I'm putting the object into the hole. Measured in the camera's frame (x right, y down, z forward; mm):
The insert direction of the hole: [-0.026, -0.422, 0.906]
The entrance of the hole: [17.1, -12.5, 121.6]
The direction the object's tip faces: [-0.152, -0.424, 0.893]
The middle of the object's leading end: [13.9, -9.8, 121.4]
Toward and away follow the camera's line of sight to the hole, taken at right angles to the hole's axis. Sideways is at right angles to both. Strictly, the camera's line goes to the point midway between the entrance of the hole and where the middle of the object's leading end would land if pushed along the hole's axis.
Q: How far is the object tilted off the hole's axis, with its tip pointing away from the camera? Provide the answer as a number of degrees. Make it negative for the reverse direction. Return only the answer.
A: -3
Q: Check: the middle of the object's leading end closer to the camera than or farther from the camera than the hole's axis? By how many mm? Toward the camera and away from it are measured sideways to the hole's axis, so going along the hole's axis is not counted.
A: 0.8 mm farther
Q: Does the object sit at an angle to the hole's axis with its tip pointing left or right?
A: Left
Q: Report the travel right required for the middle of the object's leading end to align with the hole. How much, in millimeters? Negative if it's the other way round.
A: 3.9
